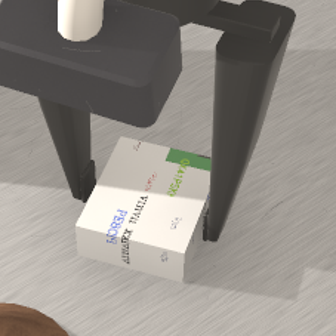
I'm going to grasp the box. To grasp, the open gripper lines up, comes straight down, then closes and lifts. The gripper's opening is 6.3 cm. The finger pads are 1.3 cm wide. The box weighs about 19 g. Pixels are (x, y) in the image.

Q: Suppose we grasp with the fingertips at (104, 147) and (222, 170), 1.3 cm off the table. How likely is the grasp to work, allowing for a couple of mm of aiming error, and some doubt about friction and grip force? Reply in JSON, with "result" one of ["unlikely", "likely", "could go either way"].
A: {"result": "could go either way"}
